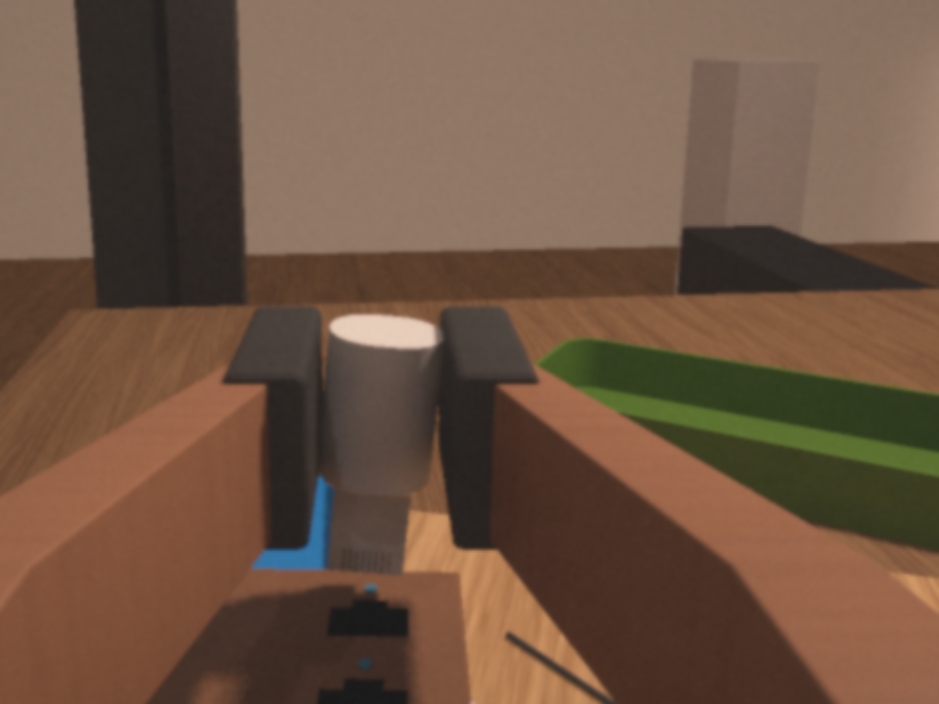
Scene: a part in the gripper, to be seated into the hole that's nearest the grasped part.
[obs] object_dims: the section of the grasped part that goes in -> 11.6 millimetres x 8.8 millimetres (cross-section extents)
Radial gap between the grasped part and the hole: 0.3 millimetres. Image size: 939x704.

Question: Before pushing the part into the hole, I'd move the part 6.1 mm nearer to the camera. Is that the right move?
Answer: No. Tilt the part's top 5° to the left, pivoting on its leading end. Then make that move, and slide it straight in.
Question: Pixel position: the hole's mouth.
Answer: [368, 621]
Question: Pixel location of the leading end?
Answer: [365, 561]
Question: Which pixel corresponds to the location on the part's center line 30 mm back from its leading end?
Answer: [382, 383]
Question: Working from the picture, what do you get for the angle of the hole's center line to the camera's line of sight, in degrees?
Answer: 55°
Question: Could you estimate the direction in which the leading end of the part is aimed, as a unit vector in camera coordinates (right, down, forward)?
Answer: [-0.09, 0.96, 0.25]
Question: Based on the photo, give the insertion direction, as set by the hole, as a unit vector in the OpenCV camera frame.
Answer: [0.00, 0.97, 0.24]
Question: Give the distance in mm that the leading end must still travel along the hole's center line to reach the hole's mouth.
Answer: 6.5 mm
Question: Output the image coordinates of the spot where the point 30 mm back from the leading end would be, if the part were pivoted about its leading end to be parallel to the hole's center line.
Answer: [364, 381]
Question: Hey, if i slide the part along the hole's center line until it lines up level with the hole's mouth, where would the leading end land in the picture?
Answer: [365, 598]
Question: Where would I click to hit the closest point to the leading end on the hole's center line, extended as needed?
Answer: [368, 584]
